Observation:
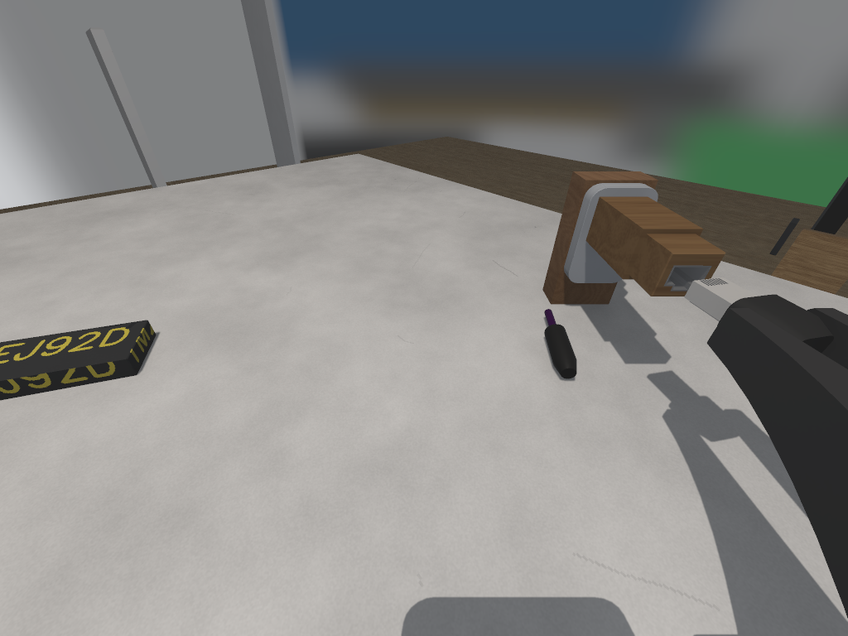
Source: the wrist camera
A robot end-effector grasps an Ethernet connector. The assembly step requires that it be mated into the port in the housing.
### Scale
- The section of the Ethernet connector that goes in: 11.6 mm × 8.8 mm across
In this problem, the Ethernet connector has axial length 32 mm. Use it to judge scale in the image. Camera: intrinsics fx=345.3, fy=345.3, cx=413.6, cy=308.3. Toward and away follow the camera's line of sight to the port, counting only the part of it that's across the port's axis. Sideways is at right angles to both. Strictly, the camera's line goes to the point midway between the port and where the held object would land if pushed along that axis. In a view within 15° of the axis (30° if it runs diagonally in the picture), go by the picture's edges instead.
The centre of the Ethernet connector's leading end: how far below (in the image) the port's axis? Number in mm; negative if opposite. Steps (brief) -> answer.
Tip at [702, 287], port at [687, 275]
Gap along the axis ≈ 7.9 mm
Pushed straight in, it lands at [687, 275]
Its miss has a component of 0.8 px toward the top of the picture
Scale that way ≈ 3.33 px/mm
Offset = 0.8 / 3.33 = 0.2 mm
=> -0.2
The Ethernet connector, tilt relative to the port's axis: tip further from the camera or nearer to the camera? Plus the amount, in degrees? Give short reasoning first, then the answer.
If it were straight, the Ethernet connector would be seen about 49° from end-on
It's seen about 59° from end-on
Its back end leans 59 - 49 = 10° further from the camera, so its tip points nearer to the camera
=> nearer, 10°
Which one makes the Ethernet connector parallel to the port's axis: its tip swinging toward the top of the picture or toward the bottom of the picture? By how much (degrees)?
up, 6°
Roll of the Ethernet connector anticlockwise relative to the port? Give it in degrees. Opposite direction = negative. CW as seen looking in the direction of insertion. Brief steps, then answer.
Across its tip, its midline runs from [696, 297] to [709, 275]
Matched to the port, that would run from [696, 297] to [709, 275]
So it's rolled about 0°
=> 0
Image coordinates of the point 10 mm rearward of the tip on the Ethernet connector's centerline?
[730, 303]
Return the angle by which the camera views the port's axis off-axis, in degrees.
47°
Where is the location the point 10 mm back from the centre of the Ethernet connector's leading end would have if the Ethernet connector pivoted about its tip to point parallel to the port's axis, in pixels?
[724, 304]
